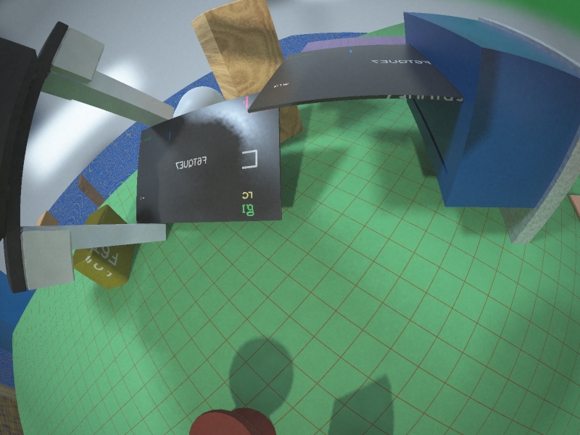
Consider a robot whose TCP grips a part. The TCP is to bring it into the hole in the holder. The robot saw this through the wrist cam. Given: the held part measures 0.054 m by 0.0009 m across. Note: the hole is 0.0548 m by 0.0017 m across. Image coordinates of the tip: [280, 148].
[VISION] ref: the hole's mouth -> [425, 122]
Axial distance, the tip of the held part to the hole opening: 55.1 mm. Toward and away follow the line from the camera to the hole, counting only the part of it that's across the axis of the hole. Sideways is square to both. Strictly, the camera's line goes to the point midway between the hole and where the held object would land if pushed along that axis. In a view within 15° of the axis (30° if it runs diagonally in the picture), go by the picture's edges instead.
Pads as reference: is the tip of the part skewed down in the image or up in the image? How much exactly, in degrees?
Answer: up, 2 degrees

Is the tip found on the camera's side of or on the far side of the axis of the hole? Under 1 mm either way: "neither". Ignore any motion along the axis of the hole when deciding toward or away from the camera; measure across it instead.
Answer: camera's side

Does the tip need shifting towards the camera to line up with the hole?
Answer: no

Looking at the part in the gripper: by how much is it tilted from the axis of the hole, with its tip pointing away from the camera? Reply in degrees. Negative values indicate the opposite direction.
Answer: 1

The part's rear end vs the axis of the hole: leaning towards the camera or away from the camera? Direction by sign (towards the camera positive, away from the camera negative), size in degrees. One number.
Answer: 1

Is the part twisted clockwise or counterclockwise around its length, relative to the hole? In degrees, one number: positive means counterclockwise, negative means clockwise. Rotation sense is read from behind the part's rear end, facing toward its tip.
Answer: -37

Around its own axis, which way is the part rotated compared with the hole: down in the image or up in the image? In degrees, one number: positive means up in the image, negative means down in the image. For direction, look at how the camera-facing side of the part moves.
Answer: -37

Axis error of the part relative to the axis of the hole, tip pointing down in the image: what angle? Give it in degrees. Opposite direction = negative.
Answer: -1

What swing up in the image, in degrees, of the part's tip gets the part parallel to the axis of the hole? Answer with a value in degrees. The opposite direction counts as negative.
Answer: -1
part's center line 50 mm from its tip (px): [181, 165]
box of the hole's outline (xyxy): [410, 91, 447, 174]
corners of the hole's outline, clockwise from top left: [410, 91], [447, 169], [445, 174], [410, 95]
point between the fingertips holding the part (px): [159, 172]
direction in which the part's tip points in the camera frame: [0.95, -0.03, -0.30]
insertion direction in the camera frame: [0.95, 0.00, -0.31]
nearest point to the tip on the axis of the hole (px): [281, 129]
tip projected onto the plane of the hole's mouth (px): [429, 143]
